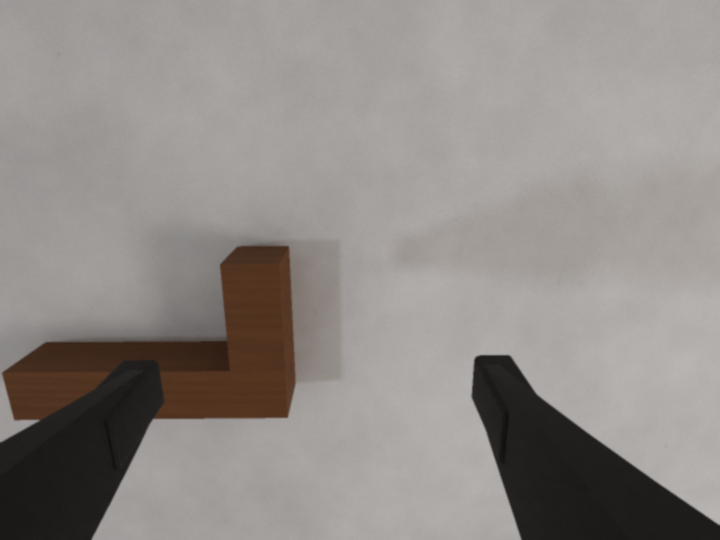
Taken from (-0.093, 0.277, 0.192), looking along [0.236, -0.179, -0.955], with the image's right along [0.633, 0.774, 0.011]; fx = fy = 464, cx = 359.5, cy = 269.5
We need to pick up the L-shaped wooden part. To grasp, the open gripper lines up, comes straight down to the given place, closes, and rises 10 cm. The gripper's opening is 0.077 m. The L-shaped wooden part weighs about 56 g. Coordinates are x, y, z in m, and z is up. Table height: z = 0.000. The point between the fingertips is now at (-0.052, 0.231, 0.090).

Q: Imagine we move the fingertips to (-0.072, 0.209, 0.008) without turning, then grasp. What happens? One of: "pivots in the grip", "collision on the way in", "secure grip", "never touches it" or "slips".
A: secure grip
